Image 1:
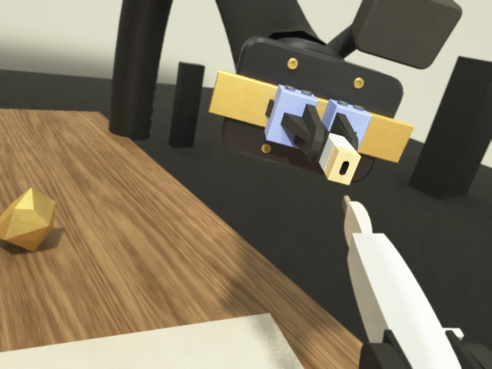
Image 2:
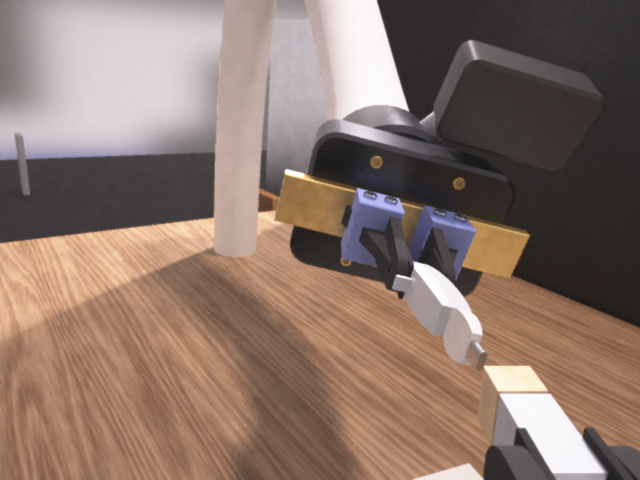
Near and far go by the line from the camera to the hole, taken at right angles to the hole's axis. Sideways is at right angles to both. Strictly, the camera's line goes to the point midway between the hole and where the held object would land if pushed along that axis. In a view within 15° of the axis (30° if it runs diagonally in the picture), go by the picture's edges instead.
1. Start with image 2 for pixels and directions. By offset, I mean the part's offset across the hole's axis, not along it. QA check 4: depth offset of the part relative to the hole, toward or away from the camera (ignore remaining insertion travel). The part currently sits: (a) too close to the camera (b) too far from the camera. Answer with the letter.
b

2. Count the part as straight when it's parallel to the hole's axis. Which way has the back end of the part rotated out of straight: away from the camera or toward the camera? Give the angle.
Away from the camera, 4°

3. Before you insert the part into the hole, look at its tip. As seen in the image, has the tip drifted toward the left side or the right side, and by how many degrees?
The right side, 4 degrees
